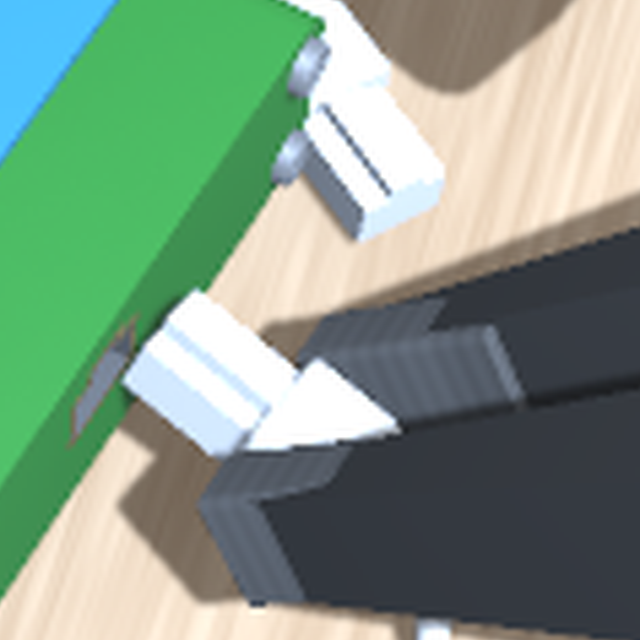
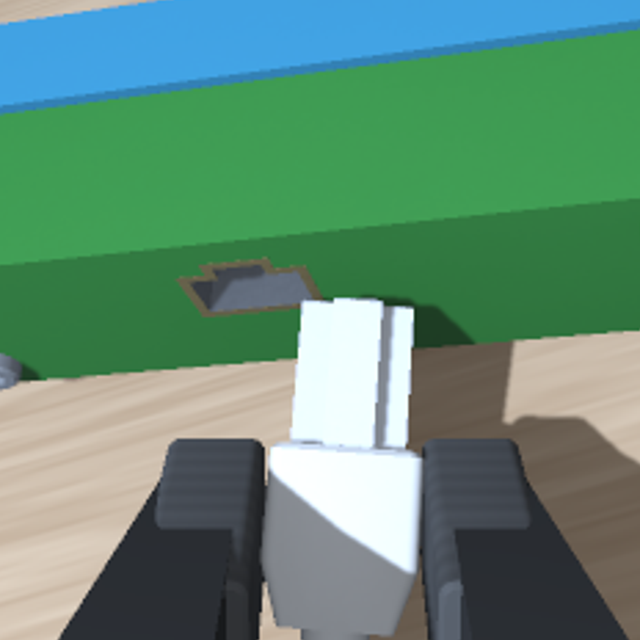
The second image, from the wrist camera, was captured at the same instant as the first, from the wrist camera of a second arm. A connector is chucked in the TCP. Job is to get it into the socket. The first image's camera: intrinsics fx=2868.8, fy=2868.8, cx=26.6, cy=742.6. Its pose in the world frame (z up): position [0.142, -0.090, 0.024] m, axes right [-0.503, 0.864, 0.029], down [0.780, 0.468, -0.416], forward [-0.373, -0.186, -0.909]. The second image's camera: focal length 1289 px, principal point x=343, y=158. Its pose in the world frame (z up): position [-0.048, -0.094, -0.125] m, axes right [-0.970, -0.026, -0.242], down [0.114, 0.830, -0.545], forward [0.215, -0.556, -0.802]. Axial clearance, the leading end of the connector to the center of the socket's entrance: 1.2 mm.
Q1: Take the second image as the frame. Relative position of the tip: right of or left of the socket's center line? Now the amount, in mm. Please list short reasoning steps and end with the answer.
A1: Tip at x=358, y=310, socket at x=252, y=292
Gap along the axis ≈ 1.2 mm
Pushed straight in, it lands at x=358, y=300
Its miss has a component of 106.3 px right
Scale that way ≈ 9.37 px/mm
Offset = 106.3 / 9.37 = 11.3 mm
So: 11.3 mm right
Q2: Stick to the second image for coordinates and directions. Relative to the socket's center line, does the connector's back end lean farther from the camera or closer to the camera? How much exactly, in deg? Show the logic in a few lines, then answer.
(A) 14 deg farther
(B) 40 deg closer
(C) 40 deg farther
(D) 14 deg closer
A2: If it were straight, the connector would be seen about 63° from end-on
It's seen about 77° from end-on
Its back end leans 77 - 63 = 14° farther from the camera, so its tip points closer to the camera
So: A
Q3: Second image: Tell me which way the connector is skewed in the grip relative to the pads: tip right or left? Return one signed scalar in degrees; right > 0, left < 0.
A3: 4
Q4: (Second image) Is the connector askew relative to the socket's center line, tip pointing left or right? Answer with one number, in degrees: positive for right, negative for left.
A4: 2
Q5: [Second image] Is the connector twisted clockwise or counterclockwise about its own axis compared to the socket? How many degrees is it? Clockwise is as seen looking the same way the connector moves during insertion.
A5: 14 deg clockwise
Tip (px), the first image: x=157, y=334
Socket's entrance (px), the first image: x=102, y=381
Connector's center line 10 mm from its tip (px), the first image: x=228, y=391
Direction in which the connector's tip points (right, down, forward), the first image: [-0.78, -0.63, 0.01]
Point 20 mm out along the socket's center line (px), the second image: x=239, y=473
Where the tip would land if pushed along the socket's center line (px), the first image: x=148, y=329
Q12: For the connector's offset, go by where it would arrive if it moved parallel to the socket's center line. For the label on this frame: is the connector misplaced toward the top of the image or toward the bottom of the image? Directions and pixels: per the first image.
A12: Top
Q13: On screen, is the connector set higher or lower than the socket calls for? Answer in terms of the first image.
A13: higher
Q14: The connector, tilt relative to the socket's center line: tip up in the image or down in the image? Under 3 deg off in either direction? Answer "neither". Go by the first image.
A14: Up
